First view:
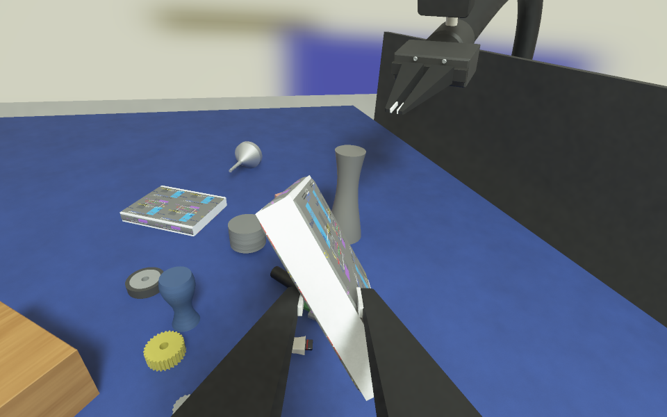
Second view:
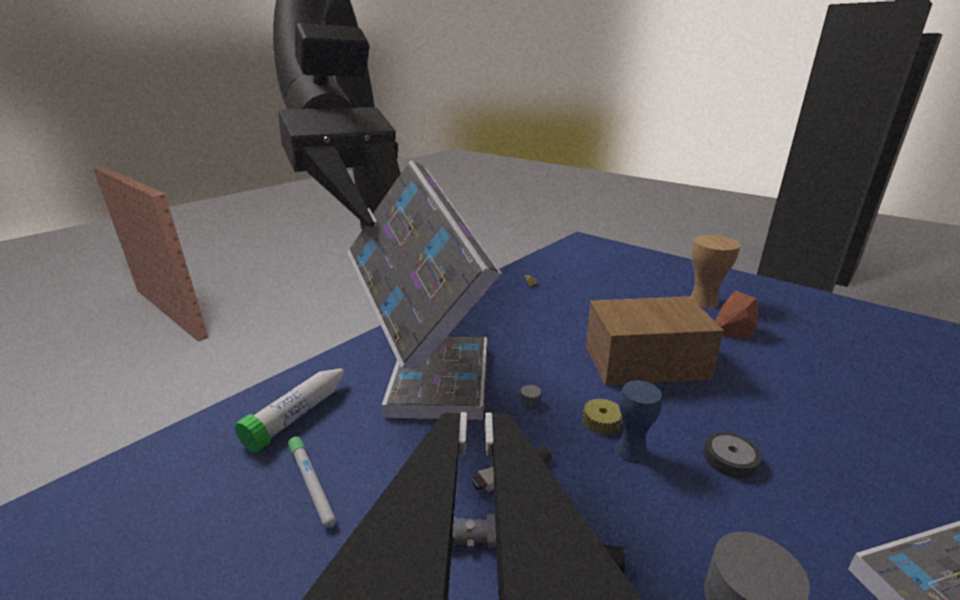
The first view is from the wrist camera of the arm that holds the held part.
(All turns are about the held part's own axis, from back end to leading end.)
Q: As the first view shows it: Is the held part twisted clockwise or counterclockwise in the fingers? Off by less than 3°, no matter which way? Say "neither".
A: counterclockwise
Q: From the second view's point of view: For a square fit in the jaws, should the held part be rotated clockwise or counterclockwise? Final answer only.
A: counterclockwise
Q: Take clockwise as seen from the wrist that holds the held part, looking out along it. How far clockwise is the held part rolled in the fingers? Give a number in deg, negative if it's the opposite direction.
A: -30
